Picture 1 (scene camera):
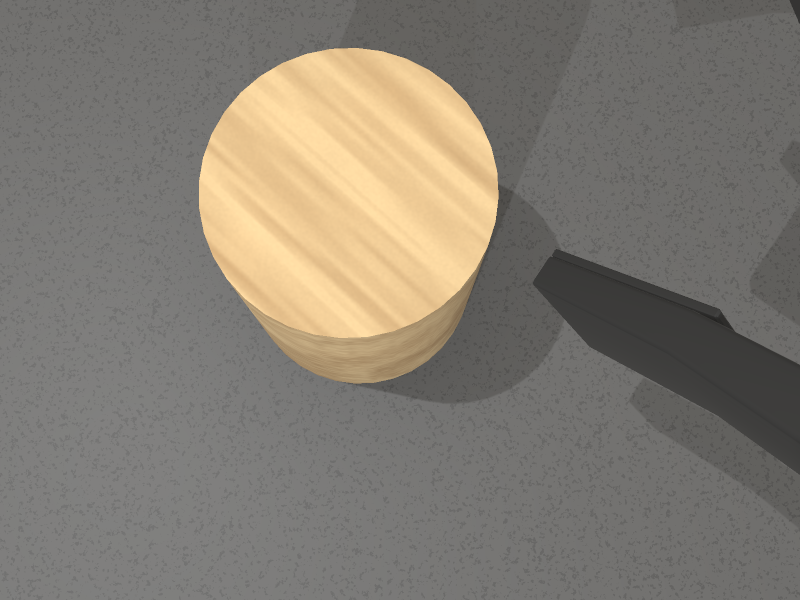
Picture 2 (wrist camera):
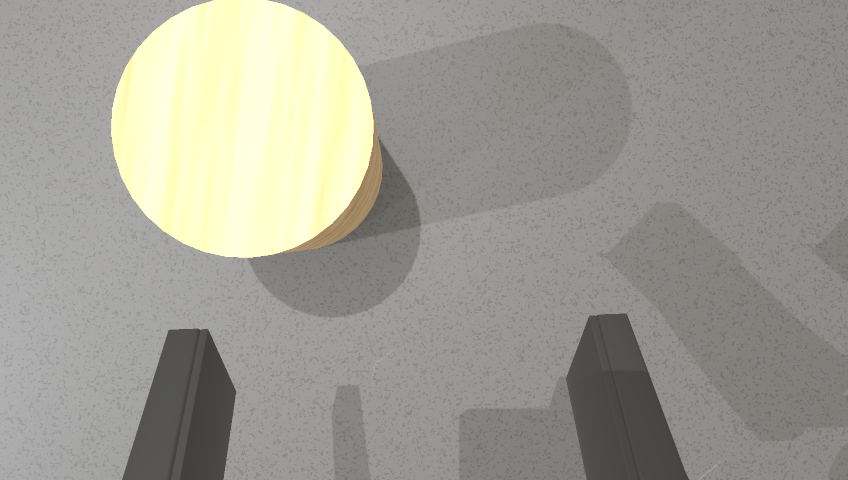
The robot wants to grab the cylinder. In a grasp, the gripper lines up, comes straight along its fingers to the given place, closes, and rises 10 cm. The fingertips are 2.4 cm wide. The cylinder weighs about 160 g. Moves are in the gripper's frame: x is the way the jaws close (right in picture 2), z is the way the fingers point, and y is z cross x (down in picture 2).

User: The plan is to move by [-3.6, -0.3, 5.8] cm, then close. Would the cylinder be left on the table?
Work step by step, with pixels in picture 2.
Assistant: Open fingertips: [106, 148] and [387, 141]
Their height above the table: 8.6 cm
Way in: clear.
The fingers overlap it by 1.9 cm from their tips.
Width at the pads: 6.1 cm
Once gripped, the pads press on it about 5° from head-on.
Weight: about 160 g
Center of mass: [277, 151]
The pads can hold that.
Answer: No.
